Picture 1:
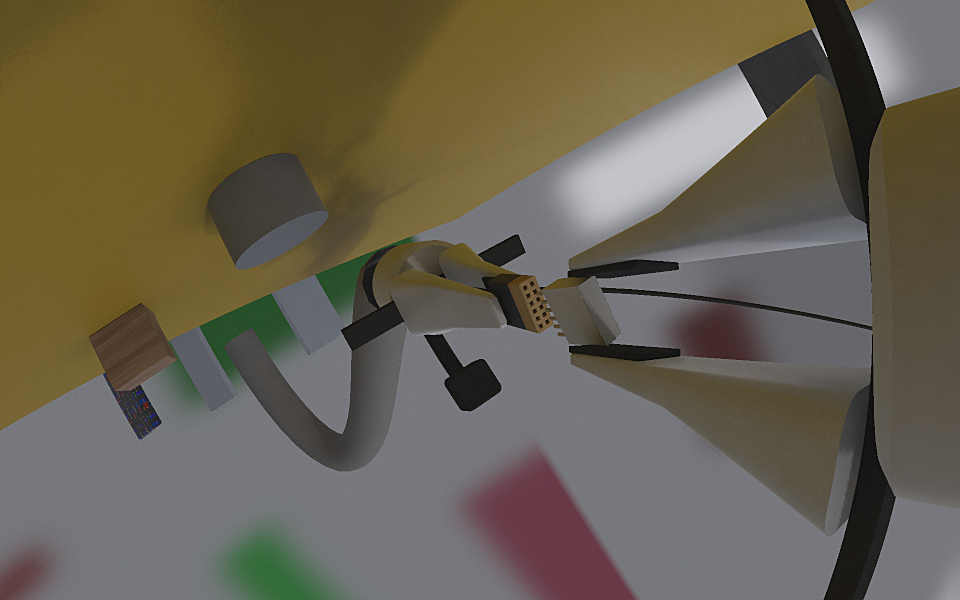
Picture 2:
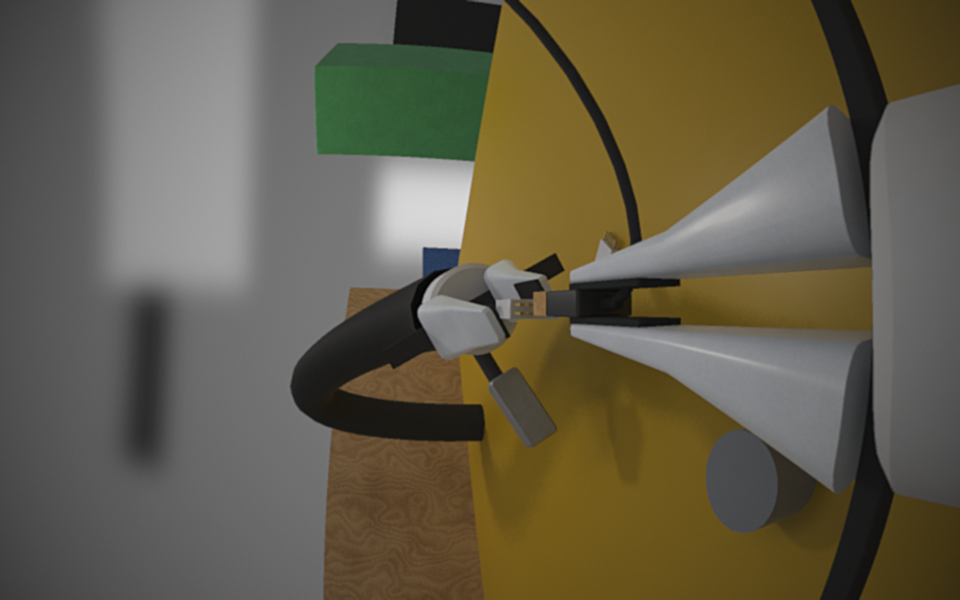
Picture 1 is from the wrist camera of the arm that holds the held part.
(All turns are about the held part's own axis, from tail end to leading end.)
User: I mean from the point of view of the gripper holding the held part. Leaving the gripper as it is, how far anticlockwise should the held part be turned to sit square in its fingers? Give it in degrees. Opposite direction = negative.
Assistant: -30

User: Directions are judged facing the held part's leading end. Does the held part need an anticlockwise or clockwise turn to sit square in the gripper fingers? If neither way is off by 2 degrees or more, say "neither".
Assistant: Anticlockwise

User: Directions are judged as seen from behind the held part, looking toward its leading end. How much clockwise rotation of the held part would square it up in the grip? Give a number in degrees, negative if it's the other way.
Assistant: 30

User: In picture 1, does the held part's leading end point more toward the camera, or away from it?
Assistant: Away
